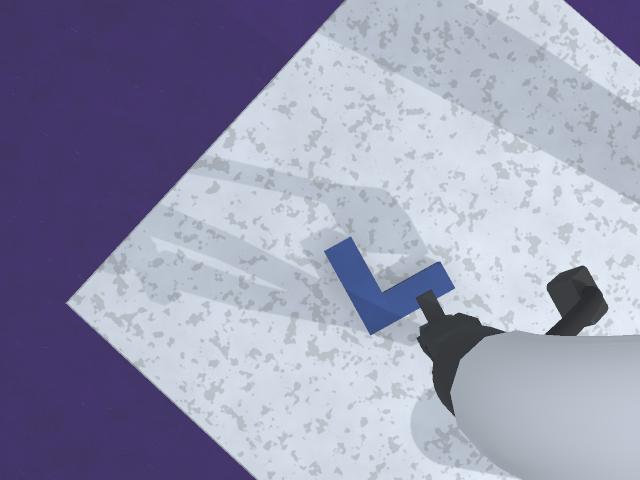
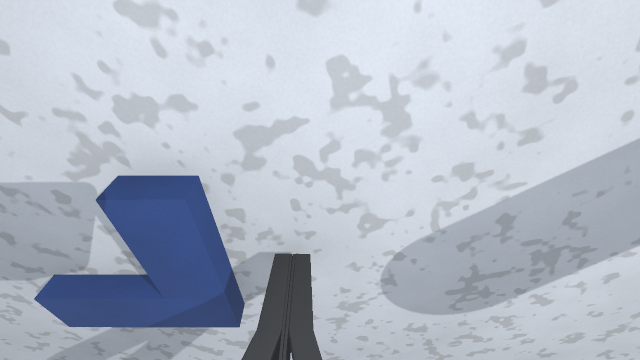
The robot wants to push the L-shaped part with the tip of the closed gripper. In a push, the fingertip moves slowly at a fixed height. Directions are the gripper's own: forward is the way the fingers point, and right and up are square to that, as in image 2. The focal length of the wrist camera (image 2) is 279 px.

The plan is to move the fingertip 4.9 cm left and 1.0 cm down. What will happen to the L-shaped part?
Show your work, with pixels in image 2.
The push goes from [293, 266] to [185, 278].
In image 2, it goes mostly left.
The center of mass is at [159, 281].
The push's line passes through the center of mass.
Pushing left, through the center of mass, slides it with almost no turn.
Answer: It slides along with almost no turn.

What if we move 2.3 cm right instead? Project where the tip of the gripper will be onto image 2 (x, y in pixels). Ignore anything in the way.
[348, 267]
